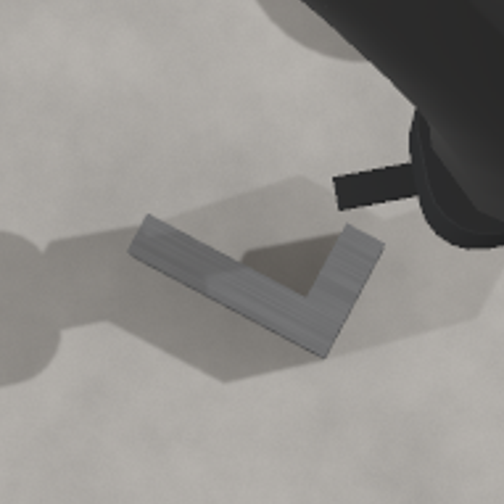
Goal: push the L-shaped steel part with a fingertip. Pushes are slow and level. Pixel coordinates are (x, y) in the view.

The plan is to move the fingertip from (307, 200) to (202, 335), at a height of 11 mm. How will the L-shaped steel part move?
It slides, and turns counterclockwise by about 35° (seen from above).
